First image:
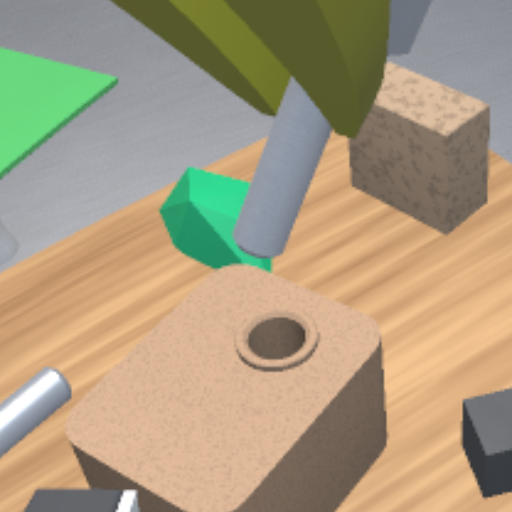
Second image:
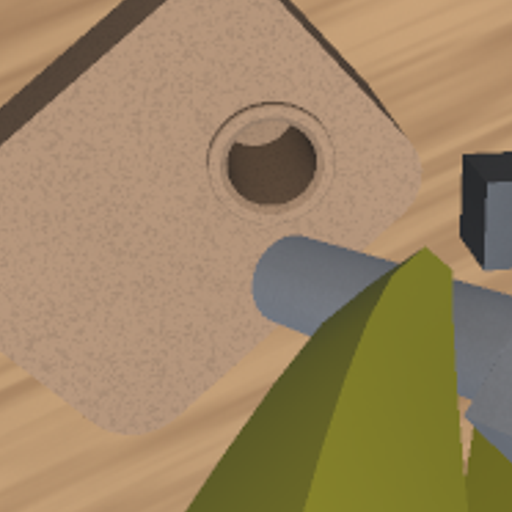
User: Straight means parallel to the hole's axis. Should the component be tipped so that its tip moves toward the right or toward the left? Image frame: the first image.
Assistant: Its tip should move toward the right.
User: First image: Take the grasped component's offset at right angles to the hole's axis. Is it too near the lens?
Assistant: Yes
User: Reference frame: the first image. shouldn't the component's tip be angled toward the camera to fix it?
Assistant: no
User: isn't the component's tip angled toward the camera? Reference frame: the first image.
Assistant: yes
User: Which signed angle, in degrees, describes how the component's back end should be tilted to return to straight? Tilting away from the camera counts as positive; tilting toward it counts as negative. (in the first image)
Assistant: -11°
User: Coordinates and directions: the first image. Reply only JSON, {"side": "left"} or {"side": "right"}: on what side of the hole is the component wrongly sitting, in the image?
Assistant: {"side": "left"}
